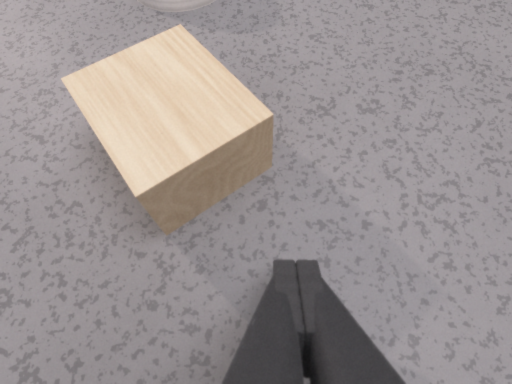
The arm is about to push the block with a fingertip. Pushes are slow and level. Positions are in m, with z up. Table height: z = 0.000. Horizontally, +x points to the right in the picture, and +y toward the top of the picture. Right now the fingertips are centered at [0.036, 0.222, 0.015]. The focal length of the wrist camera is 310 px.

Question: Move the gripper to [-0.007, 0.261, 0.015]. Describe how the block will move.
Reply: It slides, and turns clockwise by about 10° (seen from above).
